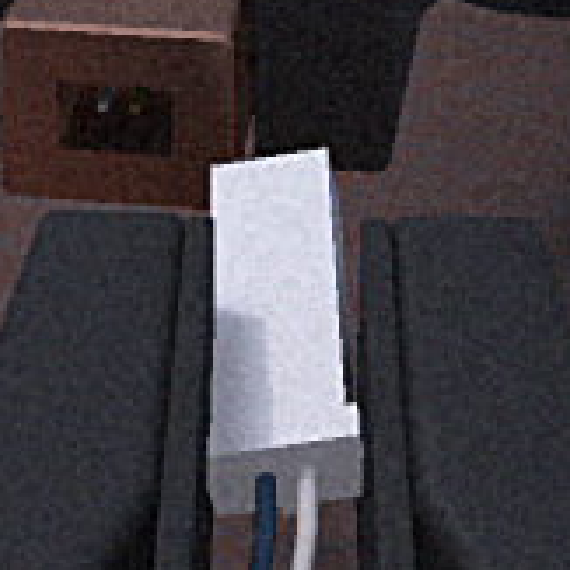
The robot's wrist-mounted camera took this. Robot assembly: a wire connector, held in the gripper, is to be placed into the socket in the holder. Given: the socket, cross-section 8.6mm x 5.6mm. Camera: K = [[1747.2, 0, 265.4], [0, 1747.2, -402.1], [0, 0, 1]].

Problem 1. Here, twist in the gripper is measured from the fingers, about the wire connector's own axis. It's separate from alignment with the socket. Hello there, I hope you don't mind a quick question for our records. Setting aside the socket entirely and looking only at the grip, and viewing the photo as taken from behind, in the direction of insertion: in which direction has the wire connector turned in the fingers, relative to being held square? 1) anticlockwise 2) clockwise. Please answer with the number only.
1
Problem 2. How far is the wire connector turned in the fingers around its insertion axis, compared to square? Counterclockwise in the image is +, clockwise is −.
11°
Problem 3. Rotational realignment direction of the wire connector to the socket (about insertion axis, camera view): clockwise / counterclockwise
clockwise
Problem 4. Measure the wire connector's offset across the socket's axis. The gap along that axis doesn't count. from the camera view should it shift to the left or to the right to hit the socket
to the left
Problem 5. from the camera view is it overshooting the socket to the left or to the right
to the right
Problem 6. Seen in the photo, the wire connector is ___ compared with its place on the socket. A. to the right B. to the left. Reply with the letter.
A
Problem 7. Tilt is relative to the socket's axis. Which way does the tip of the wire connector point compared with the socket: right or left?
Left
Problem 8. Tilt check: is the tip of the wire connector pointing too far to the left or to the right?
left
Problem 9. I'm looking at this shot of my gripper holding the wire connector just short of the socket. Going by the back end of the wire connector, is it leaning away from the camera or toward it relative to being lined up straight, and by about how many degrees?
Away from the camera, 12°
